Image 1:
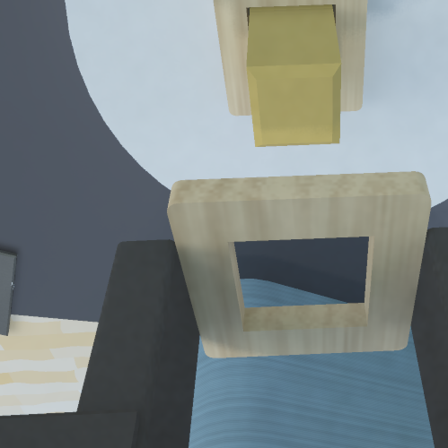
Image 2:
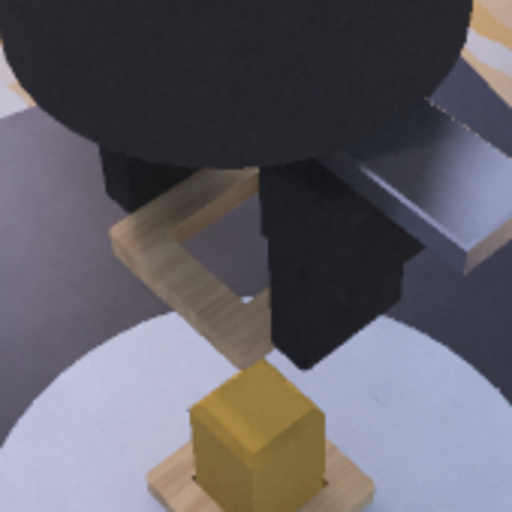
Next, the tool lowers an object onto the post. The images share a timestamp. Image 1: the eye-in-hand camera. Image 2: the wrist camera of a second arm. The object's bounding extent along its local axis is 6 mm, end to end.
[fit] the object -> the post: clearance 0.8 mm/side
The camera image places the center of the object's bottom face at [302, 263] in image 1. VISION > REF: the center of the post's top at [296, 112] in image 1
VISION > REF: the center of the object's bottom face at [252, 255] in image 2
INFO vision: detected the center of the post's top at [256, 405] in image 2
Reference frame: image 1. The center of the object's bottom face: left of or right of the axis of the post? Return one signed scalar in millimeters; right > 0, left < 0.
-0.1
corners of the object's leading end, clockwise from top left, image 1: [169, 179], [426, 169], [402, 326], [208, 335]
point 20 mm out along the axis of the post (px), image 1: [298, 165]
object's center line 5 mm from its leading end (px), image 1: [303, 285]
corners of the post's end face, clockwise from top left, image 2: [201, 403], [260, 360], [312, 408], [252, 454]
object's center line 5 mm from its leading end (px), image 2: [251, 237]
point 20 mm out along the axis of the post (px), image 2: [254, 349]
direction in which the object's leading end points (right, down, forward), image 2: [0.02, 0.67, 0.74]
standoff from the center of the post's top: 48.8 mm
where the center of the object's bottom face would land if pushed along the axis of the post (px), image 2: [258, 403]
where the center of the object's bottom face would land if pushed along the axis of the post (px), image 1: [295, 109]
